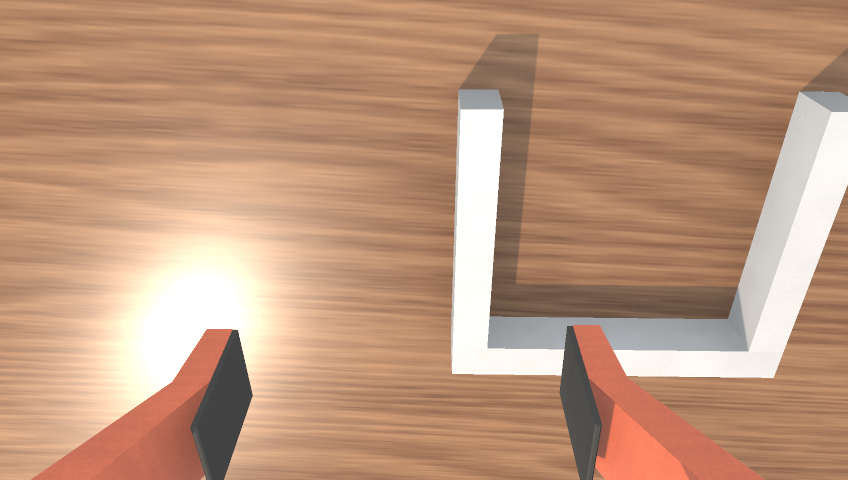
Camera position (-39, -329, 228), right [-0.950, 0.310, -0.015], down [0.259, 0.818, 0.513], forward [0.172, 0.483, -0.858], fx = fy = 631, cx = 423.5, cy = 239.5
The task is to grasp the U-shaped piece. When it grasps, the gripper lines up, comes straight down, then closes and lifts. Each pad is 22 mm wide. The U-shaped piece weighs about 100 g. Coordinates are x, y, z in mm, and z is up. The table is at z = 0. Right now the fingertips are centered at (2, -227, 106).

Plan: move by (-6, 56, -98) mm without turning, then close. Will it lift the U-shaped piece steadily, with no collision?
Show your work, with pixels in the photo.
Open fingertips: (375, 298) and (563, 296)
Their height above the table: 7 mm
Way in: clear.
The fingers overlap it by 15 mm from their tips.
Width at the pads: 14 mm
Once gripped, the pads press on it head-on.
Weight: about 100 g
Center of mass: (622, 279), 64 mm horizontally from the middle of where it's gripped
The pads can hold that.
Answer: Yes.

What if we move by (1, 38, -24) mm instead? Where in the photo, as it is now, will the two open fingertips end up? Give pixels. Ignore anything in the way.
(314, 398) and (570, 396)

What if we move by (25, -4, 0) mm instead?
(151, 372) and (463, 369)

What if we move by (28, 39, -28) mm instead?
(243, 408) and (487, 406)

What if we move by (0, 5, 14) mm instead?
(240, 415) and (576, 412)

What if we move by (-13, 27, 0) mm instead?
(332, 423) and (630, 421)

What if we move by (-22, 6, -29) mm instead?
(349, 294) and (626, 290)

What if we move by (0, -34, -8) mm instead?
(191, 238) and (529, 233)

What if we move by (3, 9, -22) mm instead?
(269, 337) and (546, 334)
